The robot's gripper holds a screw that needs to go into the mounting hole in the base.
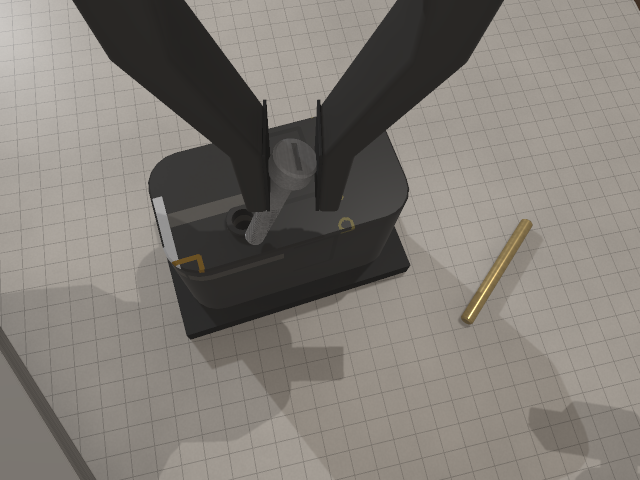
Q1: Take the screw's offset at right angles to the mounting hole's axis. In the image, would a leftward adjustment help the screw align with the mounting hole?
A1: Yes
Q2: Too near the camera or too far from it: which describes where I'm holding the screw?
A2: Too near the camera.
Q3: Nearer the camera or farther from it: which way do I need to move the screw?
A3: Farther from it.
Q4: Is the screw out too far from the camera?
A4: No
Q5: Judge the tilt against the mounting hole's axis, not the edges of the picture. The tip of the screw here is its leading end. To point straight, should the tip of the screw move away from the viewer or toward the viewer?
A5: away
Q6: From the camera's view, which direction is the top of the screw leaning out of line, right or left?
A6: Right
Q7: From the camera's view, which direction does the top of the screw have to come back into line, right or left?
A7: Left
